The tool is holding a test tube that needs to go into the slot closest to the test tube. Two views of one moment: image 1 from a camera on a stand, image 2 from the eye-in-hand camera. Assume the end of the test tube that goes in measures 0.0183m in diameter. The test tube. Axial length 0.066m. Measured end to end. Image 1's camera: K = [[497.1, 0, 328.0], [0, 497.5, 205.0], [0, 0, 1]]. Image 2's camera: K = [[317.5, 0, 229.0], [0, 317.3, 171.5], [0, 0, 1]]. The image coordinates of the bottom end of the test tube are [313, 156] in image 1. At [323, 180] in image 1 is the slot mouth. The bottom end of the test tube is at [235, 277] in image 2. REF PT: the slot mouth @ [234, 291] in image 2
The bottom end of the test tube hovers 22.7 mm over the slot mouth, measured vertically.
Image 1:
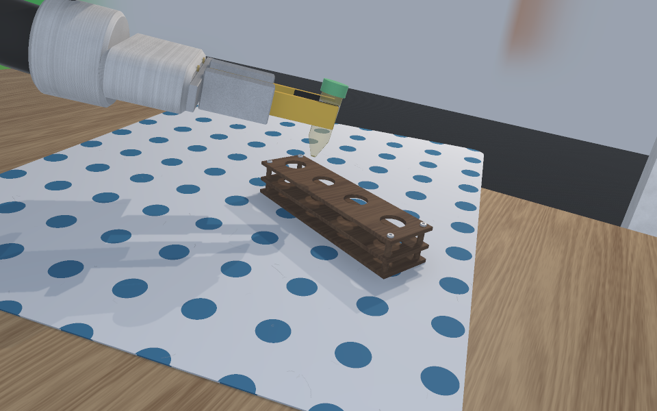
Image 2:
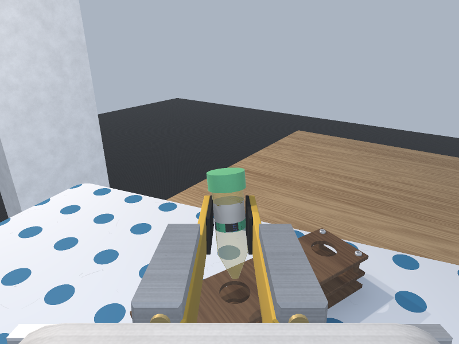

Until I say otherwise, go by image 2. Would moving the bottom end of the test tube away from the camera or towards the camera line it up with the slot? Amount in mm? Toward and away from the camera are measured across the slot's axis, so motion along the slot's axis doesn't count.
away, 11.6 mm

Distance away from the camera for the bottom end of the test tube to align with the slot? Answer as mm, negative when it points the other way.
11.6

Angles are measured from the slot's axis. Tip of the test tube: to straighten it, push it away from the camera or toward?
Away
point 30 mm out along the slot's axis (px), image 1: [327, 149]
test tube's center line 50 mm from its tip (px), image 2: [228, 198]
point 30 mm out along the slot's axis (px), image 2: [235, 255]
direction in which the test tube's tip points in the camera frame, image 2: [0.09, 0.98, 0.19]
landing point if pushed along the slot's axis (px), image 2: [234, 305]
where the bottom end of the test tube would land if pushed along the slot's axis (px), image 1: [310, 180]
